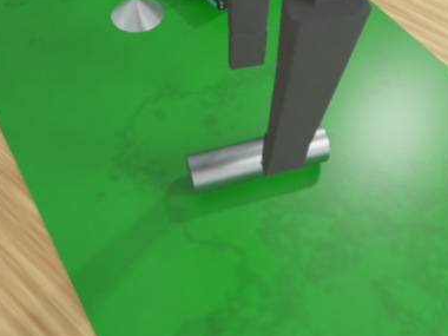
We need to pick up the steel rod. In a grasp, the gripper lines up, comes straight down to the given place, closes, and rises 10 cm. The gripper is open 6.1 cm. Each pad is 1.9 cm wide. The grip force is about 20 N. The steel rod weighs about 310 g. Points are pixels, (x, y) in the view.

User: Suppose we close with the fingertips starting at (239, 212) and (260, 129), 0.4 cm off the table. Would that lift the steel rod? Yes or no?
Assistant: Yes
